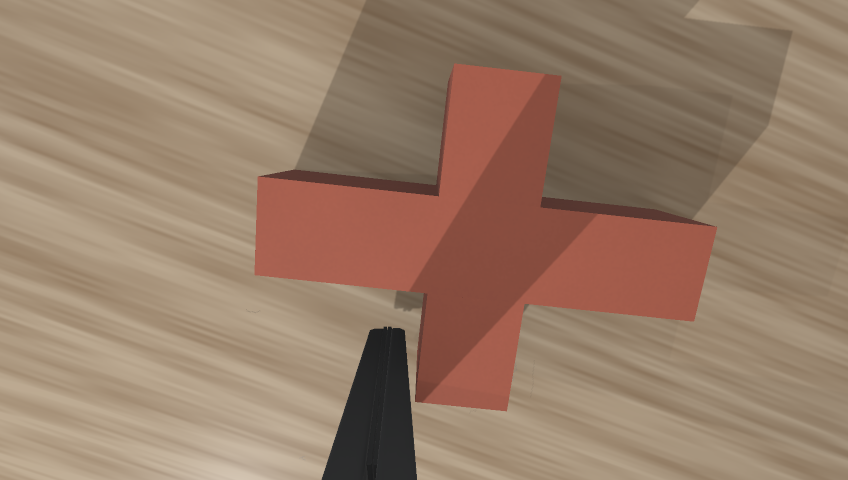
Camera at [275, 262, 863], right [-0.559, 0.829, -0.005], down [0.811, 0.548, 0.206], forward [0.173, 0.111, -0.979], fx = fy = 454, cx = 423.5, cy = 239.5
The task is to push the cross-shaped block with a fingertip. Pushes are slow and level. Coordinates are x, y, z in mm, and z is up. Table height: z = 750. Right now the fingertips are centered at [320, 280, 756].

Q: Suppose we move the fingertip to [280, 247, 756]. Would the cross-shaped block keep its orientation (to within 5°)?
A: No

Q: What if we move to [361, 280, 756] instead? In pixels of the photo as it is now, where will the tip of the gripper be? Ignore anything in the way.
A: [304, 455]
